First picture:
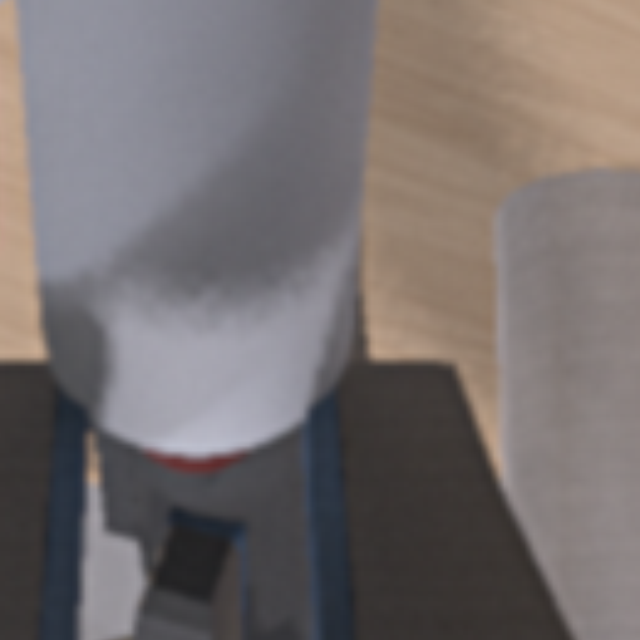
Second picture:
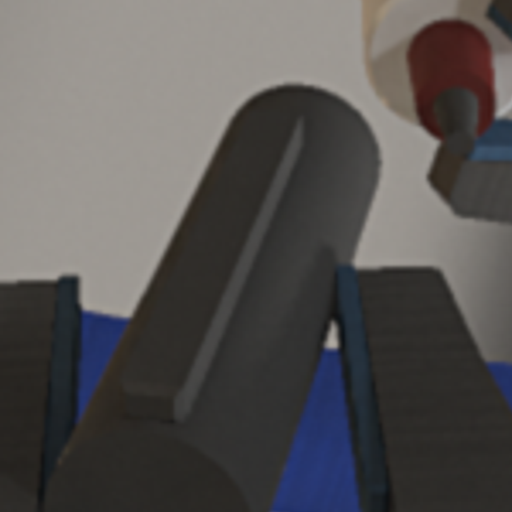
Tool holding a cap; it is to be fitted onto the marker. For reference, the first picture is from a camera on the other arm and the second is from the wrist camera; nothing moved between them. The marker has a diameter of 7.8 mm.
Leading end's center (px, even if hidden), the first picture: (229, 311)
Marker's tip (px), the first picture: (196, 469)
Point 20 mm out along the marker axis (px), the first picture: (196, 627)
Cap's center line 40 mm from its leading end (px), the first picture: (229, 506)
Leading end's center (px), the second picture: (302, 156)
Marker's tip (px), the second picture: (460, 143)
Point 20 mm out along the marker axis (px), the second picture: (477, 270)
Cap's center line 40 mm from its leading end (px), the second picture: (189, 429)
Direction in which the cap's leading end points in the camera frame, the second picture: [0.22, -0.28, 0.93]
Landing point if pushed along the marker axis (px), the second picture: (302, 119)
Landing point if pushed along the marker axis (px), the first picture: (230, 255)
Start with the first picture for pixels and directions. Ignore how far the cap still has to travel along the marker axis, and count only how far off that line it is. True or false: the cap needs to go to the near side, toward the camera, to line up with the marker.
True
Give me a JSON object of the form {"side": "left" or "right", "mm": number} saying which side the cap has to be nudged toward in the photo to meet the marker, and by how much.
{"side": "left", "mm": 2}
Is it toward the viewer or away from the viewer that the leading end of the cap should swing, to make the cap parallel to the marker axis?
Away
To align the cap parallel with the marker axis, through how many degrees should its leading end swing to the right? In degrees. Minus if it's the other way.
0.4
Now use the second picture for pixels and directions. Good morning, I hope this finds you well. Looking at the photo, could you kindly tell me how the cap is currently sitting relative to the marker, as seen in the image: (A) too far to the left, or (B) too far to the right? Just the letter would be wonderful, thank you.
A
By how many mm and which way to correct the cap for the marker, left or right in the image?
13 mm right
